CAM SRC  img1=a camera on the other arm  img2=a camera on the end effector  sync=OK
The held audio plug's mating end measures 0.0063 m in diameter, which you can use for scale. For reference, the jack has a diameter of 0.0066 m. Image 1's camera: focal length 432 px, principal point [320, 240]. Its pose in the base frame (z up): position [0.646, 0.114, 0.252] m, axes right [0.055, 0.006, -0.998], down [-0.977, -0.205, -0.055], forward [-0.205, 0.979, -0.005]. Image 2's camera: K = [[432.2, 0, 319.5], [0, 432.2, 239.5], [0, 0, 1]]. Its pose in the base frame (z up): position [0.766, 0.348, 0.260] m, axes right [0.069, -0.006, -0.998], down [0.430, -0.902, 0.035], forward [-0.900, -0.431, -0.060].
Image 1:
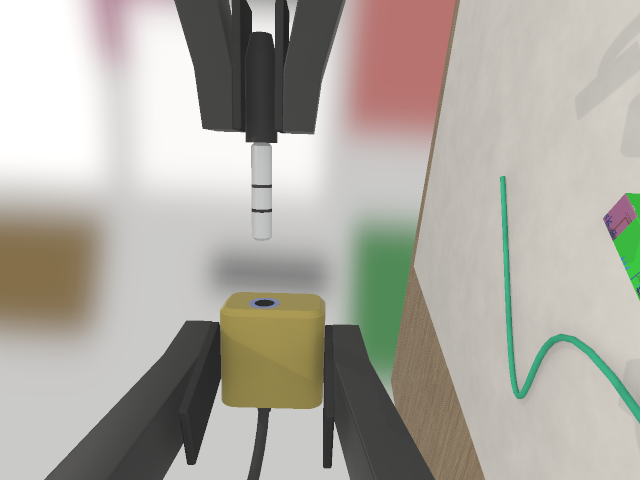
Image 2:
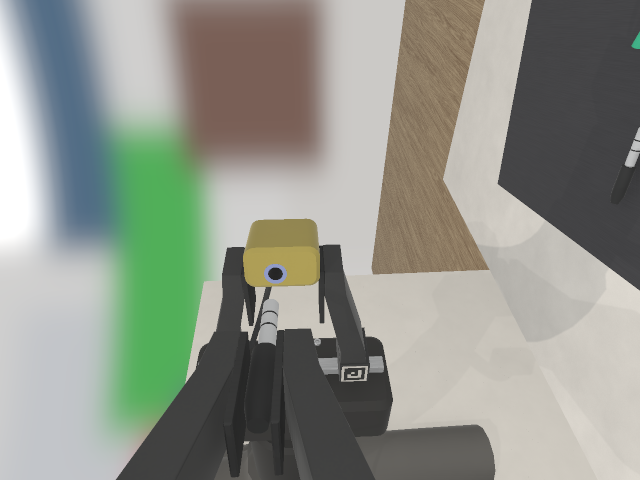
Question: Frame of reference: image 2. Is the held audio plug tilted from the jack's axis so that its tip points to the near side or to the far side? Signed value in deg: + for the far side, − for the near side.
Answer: 0
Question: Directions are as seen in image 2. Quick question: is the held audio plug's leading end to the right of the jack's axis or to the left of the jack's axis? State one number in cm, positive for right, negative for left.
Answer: 0.0
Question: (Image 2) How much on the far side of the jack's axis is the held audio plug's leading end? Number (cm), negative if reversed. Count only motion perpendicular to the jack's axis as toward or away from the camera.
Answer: 0.2
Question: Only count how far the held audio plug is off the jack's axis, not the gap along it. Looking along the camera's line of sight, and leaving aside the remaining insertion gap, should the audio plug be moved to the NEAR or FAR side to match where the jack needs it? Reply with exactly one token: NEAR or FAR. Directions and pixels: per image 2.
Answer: NEAR
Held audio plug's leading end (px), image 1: [261, 239]
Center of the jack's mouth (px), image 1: [264, 303]
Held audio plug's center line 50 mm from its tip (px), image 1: [261, 73]
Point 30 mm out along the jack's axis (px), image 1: [264, 213]
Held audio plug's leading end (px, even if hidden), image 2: [271, 304]
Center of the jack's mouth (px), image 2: [275, 273]
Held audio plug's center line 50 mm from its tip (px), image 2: [260, 397]
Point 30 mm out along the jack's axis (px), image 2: [271, 312]
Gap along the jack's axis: 2.2 cm
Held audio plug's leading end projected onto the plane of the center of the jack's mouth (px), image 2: [274, 276]
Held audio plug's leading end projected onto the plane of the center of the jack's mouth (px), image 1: [261, 304]
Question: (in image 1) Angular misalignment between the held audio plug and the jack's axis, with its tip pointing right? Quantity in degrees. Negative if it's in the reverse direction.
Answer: 0
